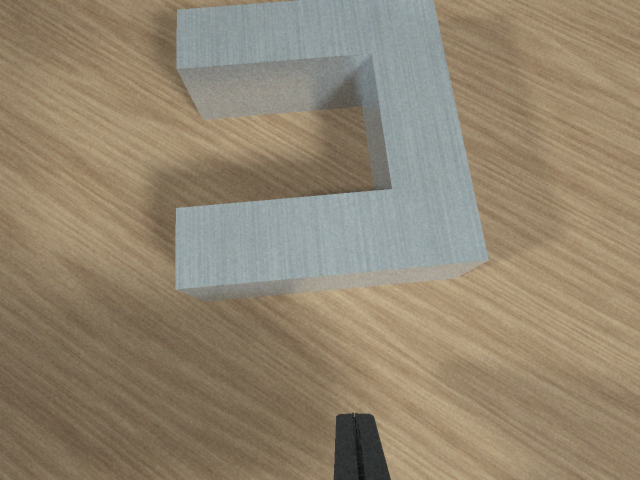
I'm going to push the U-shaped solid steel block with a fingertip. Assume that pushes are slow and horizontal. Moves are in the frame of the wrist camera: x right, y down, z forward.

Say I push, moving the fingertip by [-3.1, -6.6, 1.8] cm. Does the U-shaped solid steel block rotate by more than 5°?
Yes.

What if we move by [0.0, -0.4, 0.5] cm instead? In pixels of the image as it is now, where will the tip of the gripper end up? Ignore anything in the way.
[353, 399]

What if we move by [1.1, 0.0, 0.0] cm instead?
[389, 418]
